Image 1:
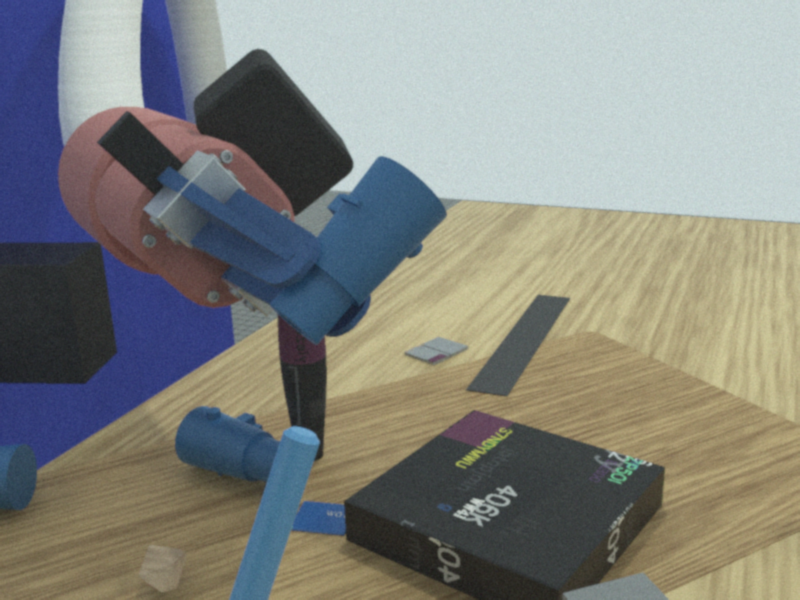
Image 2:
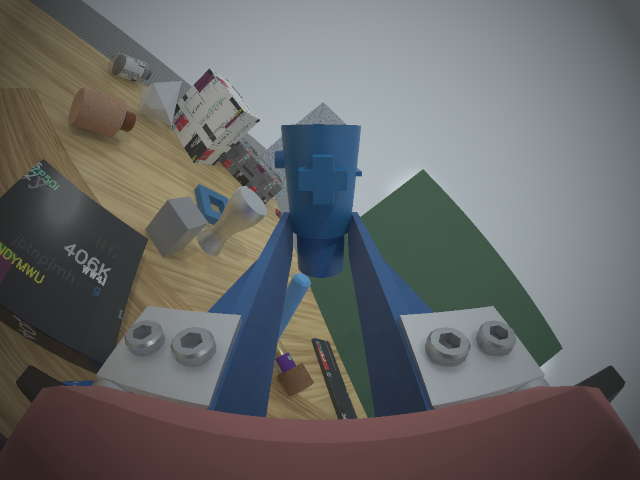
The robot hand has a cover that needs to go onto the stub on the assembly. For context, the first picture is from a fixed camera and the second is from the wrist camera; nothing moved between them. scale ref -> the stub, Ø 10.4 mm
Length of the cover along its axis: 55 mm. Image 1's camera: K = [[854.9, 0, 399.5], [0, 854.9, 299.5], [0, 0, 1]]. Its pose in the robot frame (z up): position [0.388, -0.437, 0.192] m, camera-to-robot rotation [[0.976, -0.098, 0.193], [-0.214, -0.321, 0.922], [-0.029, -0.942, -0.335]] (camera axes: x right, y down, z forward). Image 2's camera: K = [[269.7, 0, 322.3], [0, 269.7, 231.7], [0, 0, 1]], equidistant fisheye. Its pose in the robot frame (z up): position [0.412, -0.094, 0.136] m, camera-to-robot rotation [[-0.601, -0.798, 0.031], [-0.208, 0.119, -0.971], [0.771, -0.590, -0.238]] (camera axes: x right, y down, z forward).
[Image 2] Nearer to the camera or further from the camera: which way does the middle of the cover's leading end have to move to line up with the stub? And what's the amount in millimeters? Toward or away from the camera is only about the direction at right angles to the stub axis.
24.9 mm further
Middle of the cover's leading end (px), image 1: (293, 325)
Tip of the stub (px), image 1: (303, 431)
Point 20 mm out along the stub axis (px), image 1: (325, 363)
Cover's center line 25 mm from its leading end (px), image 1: (347, 262)
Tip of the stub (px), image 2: (303, 277)
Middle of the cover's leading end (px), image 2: (320, 266)
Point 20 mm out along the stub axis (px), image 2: (319, 247)
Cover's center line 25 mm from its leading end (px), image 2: (320, 207)
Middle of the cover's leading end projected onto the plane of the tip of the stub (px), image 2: (297, 306)
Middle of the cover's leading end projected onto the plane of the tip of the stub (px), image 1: (269, 400)
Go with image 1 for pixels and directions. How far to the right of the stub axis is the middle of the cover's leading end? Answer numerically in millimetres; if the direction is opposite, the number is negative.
-12.1
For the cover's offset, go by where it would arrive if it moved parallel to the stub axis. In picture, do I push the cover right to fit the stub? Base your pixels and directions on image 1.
Yes
